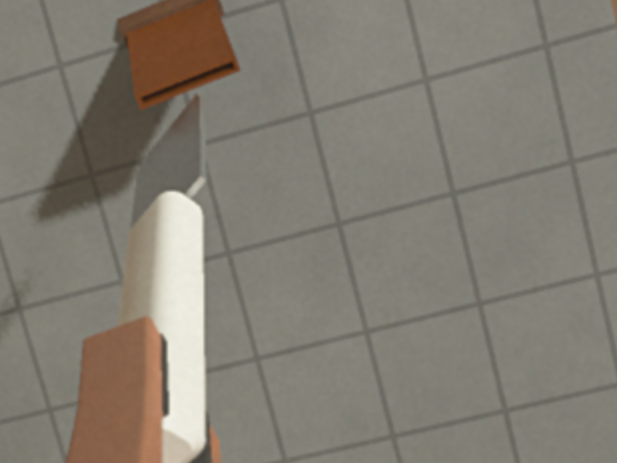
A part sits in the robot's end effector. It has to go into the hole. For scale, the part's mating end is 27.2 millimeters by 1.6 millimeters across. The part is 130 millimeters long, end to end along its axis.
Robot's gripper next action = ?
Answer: Tilt the part's rear end 5 degrees right and 2 degrees away from the camera, pivoting on its tip. Roll it 32 degrees clockwise, as seen from its rear end. Shift the part 7.2 mm right and 1.6 mm towards the camera. Then slide it straight in.

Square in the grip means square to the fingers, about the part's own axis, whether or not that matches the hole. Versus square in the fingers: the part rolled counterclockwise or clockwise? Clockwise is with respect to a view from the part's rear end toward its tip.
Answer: counterclockwise
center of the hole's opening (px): (187, 83)
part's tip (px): (170, 127)
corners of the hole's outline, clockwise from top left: (140, 97), (232, 61), (235, 68), (143, 104)
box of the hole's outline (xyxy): [140, 61, 235, 104]
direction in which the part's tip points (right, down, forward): [0.05, -0.54, 0.84]
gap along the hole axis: 23.6 mm
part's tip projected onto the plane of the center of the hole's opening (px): (164, 94)
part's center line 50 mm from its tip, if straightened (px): (188, 219)
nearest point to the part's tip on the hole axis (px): (195, 116)
